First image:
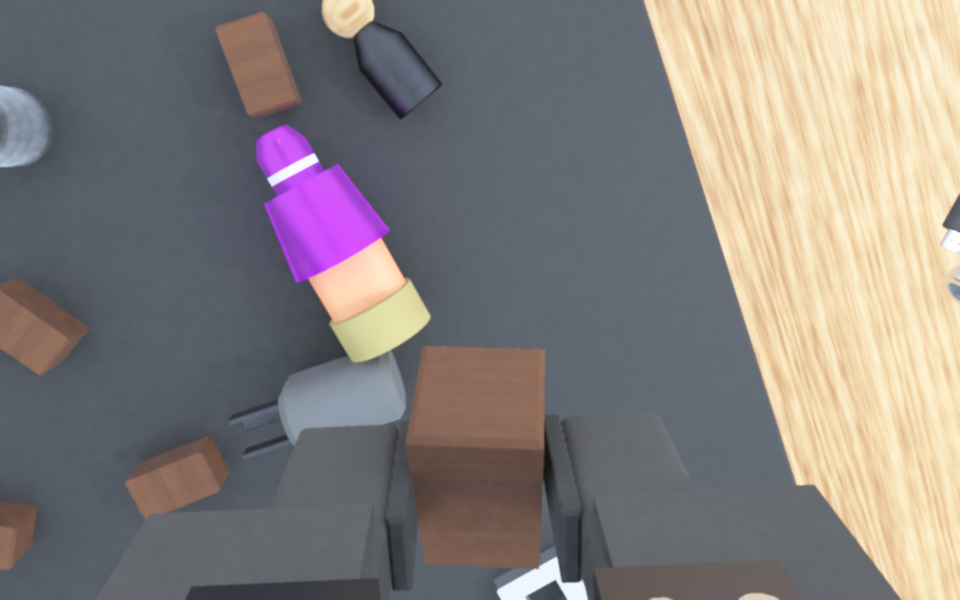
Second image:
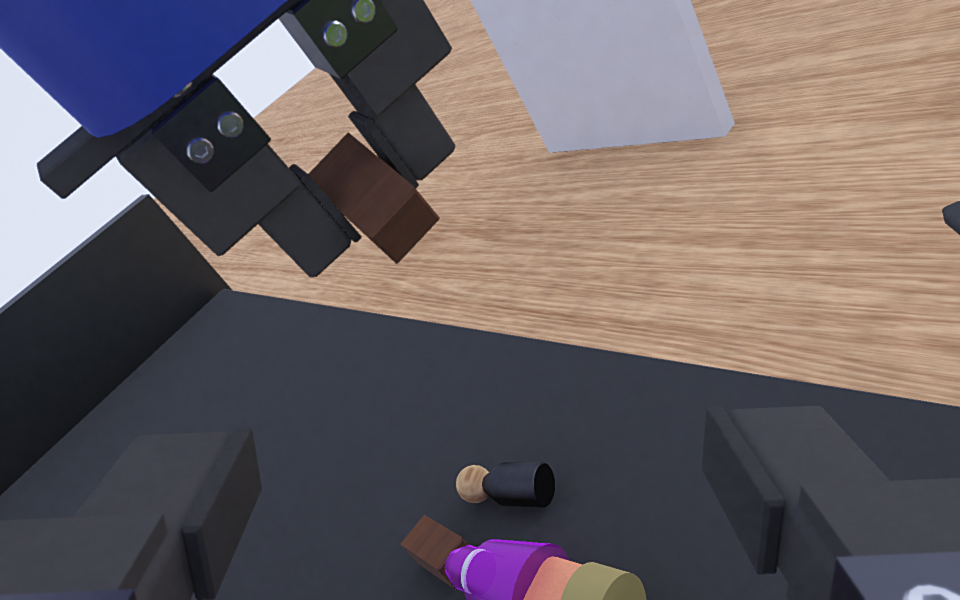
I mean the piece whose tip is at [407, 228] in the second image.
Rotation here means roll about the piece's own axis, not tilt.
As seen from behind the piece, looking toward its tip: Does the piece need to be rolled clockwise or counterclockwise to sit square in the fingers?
counterclockwise
